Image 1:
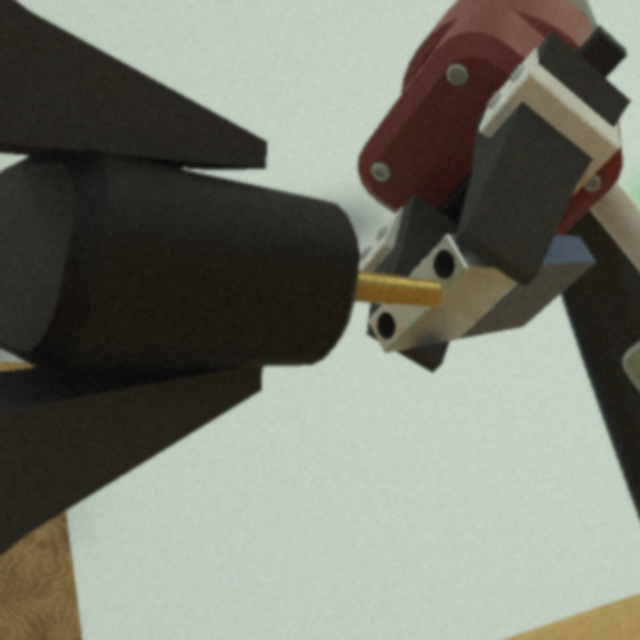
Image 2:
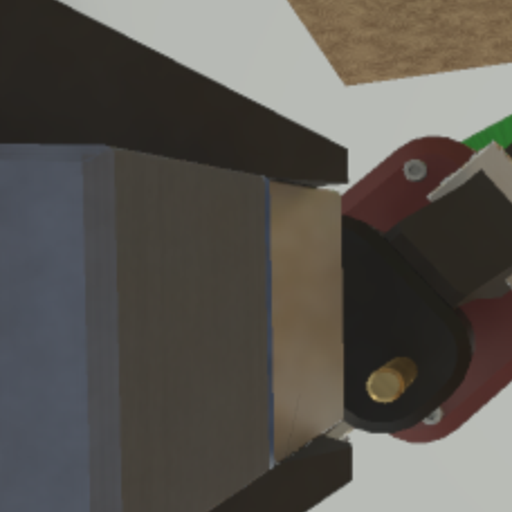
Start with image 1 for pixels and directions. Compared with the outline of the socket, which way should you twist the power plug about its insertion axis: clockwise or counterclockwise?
Twist it counterclockwise.

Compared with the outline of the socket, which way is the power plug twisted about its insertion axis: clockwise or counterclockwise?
It's twisted clockwise.

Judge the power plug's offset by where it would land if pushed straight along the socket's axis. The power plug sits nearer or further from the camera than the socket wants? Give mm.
Nearer, 3.1 mm.

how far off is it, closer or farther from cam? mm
closer, 3.1 mm

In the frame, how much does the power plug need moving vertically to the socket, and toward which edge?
1.7 mm, toward the bottom edge

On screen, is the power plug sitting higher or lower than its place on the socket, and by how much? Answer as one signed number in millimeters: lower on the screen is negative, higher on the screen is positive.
+1.7 mm

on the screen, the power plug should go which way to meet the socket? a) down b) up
a

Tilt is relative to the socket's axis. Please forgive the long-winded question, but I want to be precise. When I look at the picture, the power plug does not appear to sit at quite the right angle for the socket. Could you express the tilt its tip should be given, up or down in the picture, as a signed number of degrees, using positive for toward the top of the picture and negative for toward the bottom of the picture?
+8°
